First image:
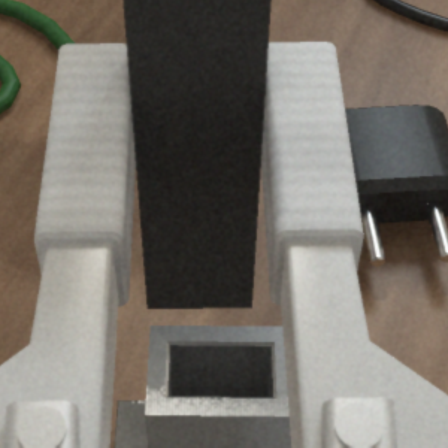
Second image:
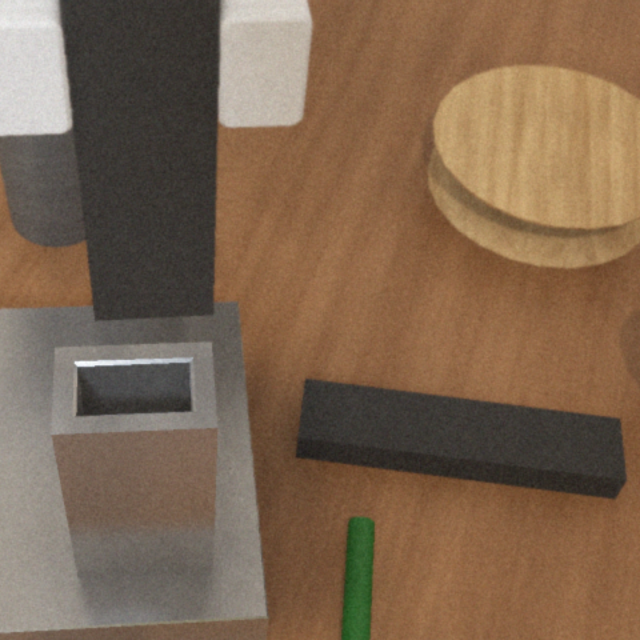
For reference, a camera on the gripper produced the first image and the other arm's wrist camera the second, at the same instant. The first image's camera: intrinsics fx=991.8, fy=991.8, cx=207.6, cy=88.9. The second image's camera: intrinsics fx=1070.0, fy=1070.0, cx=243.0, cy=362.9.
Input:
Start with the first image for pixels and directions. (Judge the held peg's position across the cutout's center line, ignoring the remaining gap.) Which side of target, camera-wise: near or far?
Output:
Far.
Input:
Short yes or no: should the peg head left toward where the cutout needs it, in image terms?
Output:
No
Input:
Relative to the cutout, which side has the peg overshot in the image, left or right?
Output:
Left
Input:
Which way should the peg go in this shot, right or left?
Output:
It should go right.
